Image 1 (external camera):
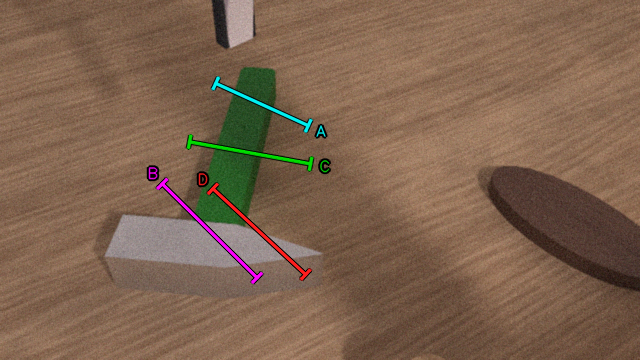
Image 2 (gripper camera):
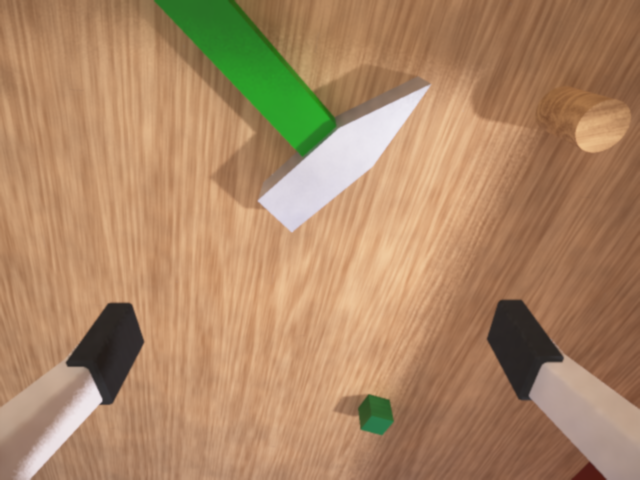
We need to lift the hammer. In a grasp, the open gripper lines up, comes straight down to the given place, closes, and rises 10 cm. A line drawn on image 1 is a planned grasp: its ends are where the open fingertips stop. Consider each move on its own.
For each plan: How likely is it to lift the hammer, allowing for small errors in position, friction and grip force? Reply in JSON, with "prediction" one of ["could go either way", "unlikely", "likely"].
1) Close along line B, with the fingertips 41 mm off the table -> {"prediction": "unlikely"}
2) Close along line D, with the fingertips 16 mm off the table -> {"prediction": "unlikely"}
